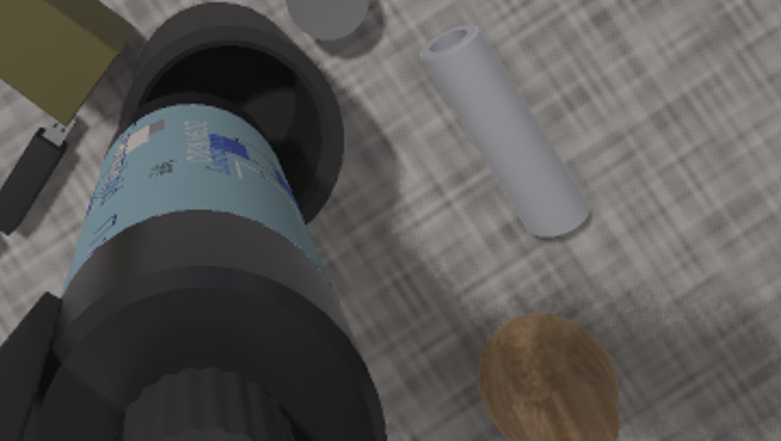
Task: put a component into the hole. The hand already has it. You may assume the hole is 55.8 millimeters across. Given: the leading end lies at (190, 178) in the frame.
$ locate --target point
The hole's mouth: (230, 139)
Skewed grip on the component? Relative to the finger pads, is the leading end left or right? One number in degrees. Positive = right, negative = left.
-0.7

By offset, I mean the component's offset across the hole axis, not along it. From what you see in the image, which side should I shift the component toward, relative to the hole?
The right

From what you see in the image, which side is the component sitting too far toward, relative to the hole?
The left

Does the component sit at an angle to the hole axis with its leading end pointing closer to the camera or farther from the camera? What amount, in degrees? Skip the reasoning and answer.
0.5° closer

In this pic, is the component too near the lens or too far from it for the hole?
Too far

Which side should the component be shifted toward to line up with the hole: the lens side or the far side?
the lens side

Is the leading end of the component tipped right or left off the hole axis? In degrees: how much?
0.6° left

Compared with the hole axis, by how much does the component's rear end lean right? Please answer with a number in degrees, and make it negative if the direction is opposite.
0.6
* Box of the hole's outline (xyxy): [138, 46, 323, 232]
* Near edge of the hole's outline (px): (219, 47)
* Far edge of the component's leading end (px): (199, 260)
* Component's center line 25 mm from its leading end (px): (191, 213)
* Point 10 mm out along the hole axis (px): (232, 149)
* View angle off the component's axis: 19.3°
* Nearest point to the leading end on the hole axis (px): (232, 147)
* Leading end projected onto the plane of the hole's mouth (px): (189, 169)
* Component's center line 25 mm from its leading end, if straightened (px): (190, 212)
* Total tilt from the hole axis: 0.7°
